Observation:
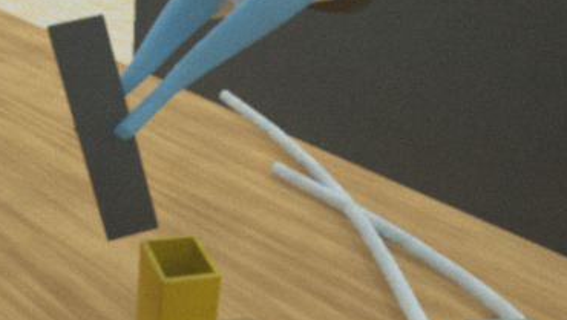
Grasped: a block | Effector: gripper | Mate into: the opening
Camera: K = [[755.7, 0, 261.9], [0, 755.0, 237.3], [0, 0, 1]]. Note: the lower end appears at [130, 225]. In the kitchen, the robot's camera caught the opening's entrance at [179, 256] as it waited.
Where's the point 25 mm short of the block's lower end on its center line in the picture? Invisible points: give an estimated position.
[106, 140]
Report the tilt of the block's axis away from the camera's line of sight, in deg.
75
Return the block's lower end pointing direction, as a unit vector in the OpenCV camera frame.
[0.20, 0.93, 0.31]
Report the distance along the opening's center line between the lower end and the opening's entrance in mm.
13 mm
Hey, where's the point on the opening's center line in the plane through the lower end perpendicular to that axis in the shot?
[182, 218]
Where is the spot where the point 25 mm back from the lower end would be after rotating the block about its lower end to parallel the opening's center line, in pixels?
[133, 143]
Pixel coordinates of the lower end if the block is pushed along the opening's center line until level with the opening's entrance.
[128, 264]
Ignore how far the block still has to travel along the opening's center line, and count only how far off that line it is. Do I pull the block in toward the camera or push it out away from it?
Push it out away from the camera, 6 mm.
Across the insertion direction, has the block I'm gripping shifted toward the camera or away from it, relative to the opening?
It has shifted toward the camera.
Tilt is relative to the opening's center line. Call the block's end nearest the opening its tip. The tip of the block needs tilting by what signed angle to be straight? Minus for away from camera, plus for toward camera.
-12°
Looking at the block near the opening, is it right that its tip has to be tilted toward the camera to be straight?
No
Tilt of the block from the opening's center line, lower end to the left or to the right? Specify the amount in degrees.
17° right
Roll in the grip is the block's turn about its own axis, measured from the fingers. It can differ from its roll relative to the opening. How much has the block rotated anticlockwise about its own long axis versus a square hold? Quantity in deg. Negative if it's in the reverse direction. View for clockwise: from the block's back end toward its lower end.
-21
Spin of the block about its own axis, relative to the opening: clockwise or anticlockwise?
clockwise
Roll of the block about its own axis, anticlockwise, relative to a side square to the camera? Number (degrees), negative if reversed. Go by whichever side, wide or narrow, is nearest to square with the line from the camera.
1
